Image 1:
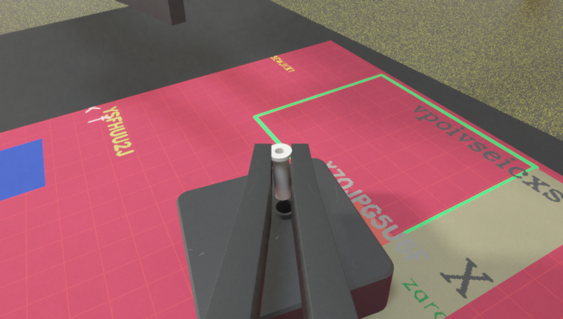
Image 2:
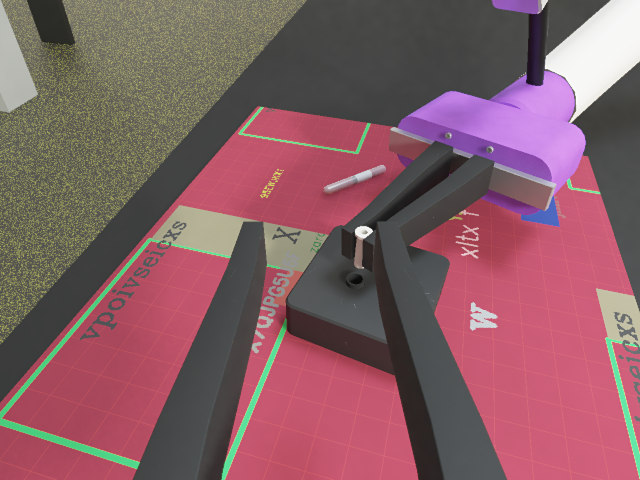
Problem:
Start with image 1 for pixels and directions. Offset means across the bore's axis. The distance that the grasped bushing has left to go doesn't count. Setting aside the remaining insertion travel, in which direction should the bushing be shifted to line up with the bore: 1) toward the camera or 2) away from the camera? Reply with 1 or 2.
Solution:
2
